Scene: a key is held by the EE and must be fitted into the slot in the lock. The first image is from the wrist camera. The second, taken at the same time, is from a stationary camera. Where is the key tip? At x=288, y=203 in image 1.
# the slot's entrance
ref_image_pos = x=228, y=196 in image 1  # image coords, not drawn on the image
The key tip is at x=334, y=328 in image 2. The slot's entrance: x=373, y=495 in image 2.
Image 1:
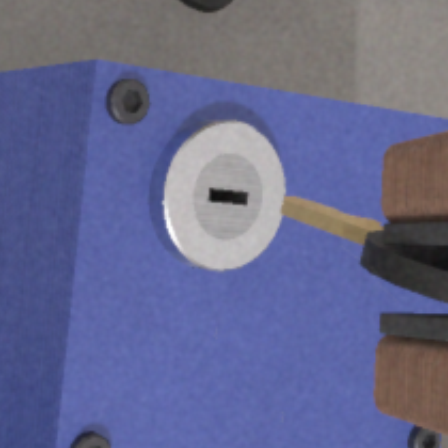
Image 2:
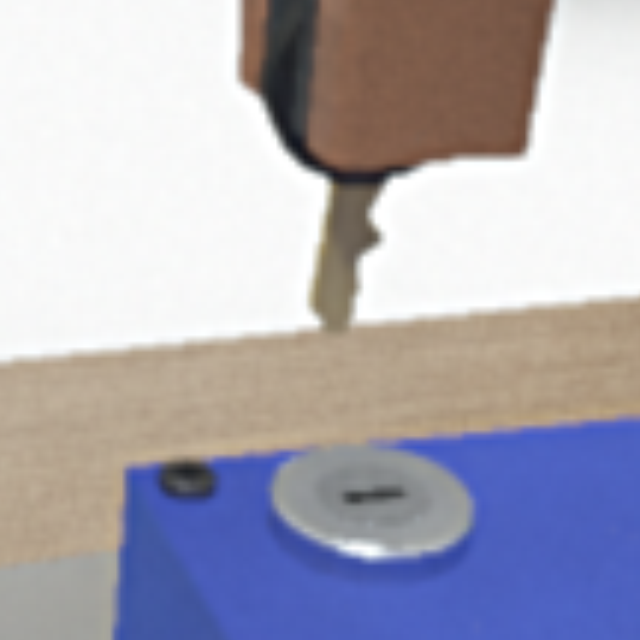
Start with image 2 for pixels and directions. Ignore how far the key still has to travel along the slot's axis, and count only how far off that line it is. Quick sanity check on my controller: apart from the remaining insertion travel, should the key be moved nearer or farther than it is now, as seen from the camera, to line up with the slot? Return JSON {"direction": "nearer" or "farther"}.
{"direction": "farther"}
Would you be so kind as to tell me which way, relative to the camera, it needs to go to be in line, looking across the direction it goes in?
Away from the camera
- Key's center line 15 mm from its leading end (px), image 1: x=371, y=232
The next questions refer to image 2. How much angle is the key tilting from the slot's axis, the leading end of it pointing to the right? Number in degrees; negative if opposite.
-3
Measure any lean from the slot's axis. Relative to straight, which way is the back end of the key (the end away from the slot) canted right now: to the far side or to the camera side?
Camera side
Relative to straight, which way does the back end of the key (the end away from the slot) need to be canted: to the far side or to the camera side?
Far side
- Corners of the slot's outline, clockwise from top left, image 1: x=209, y=187, x=248, y=191, x=246, y=205, x=207, y=201
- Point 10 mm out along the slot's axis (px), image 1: x=272, y=200
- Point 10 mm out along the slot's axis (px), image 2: x=384, y=418
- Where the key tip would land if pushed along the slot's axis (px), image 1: x=188, y=193
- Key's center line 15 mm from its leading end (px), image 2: x=356, y=213
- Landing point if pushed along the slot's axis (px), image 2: x=312, y=503
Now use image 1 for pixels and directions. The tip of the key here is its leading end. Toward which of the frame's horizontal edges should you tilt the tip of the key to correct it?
Toward the bottom edge
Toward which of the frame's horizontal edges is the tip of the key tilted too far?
Toward the top edge
